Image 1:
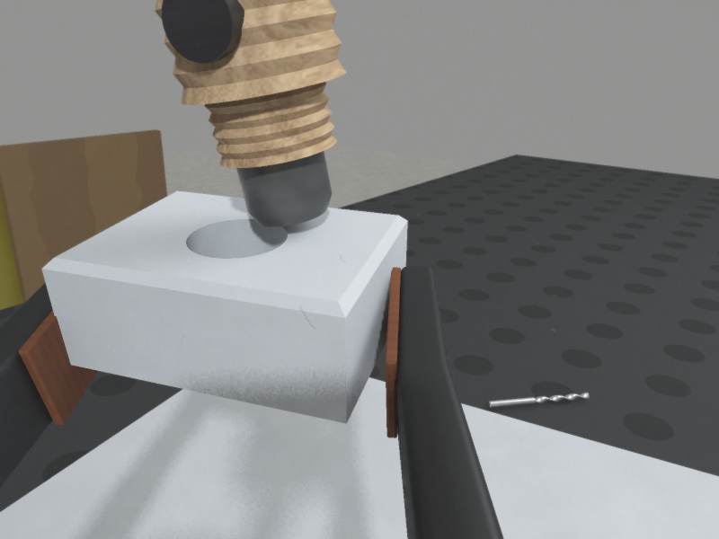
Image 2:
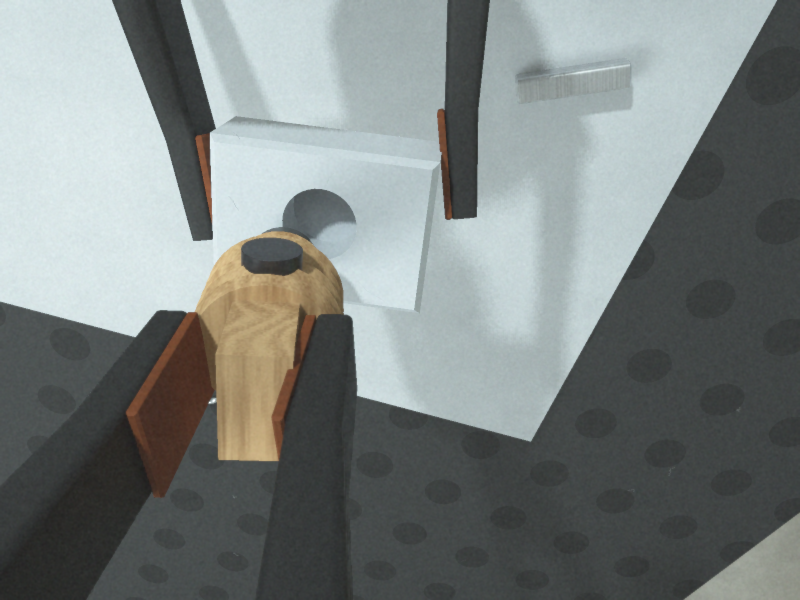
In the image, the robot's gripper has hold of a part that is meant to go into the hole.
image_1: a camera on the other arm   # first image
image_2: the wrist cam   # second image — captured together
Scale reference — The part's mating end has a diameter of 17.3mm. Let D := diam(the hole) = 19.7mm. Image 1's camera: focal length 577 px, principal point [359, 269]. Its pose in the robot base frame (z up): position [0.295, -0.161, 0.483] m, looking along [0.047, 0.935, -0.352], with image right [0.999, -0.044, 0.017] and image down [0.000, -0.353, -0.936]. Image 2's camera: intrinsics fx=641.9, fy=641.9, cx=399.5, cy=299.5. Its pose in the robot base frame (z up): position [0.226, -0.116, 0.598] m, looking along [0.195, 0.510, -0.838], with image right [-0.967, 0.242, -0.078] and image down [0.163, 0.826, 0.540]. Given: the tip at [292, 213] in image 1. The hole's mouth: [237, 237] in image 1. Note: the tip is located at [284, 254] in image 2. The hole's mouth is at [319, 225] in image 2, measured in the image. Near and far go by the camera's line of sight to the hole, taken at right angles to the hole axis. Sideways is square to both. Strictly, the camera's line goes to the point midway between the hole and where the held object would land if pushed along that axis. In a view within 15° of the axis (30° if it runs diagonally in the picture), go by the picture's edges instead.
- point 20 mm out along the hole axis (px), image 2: [302, 255]
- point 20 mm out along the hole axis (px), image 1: [227, 136]
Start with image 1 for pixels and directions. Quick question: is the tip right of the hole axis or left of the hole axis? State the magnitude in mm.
right, 11 mm
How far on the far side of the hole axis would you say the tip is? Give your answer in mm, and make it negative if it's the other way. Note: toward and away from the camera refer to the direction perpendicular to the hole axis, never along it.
4
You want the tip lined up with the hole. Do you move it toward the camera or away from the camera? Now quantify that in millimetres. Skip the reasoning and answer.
toward, 4 mm
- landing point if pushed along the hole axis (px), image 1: [293, 227]
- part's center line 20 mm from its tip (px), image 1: [270, 114]
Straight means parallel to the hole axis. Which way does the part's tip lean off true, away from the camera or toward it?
Toward
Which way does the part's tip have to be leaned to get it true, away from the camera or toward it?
Away
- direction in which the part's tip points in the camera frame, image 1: [0.16, 0.90, 0.40]
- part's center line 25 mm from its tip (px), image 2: [276, 297]
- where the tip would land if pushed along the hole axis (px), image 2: [287, 249]
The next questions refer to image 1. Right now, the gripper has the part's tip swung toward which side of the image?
Right
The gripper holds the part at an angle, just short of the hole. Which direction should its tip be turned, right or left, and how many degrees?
Left, 9 degrees
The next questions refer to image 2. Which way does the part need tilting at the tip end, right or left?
Right
